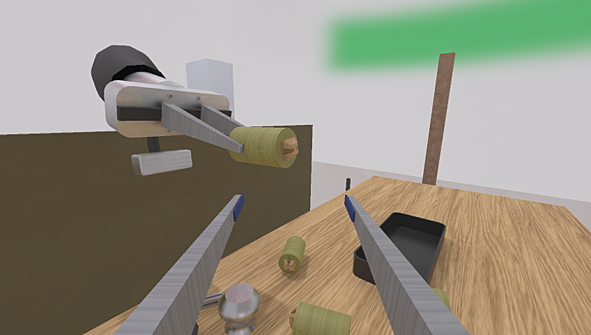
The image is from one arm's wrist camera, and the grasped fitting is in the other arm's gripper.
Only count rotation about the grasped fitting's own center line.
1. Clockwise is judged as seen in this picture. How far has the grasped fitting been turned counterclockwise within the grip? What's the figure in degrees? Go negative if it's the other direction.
12

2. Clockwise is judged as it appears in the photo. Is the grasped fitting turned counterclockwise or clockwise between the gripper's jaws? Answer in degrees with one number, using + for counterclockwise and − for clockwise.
12

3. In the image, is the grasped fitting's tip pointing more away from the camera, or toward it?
Toward
